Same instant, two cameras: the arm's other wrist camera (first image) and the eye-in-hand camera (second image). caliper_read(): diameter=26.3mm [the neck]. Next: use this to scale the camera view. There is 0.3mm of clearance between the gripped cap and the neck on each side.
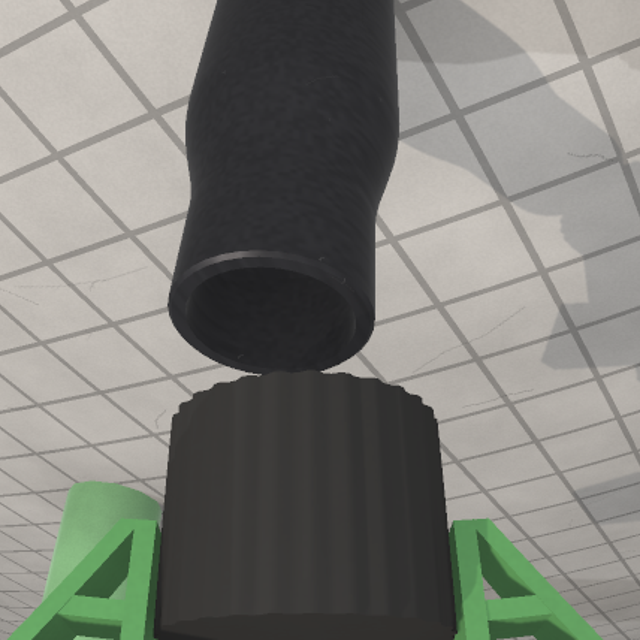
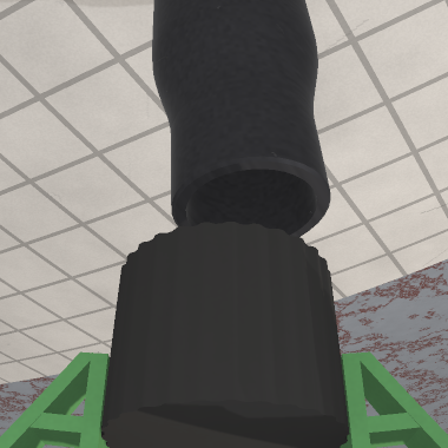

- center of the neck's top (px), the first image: [270, 322]
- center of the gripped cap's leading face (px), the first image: [304, 434]
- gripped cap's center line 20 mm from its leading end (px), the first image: [305, 597]
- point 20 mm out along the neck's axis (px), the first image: [254, 461]
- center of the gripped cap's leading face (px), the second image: [225, 284]
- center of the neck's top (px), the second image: [251, 210]
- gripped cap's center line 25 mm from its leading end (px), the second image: [225, 442]
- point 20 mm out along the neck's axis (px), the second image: [263, 318]
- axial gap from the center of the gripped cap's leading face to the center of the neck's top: 14.9 mm
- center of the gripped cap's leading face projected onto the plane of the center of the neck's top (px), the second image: [219, 205]
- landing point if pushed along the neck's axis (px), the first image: [311, 333]

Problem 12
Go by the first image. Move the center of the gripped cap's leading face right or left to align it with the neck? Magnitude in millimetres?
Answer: left, 5.4 mm

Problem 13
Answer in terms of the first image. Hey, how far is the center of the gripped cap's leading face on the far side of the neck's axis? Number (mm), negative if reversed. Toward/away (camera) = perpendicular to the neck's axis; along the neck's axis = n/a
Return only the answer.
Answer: 1.5

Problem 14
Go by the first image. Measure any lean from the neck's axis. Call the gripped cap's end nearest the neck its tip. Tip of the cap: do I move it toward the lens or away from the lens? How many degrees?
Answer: Away from the lens, 3°

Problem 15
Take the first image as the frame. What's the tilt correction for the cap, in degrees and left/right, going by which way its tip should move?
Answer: 4° right

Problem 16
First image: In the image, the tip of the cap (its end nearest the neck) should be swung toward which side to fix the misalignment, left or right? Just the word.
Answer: right

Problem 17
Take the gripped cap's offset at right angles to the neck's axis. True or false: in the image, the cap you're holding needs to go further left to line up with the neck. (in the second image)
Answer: False

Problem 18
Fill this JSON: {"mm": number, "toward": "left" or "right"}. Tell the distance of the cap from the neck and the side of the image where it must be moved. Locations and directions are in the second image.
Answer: {"mm": 5.1, "toward": "right"}
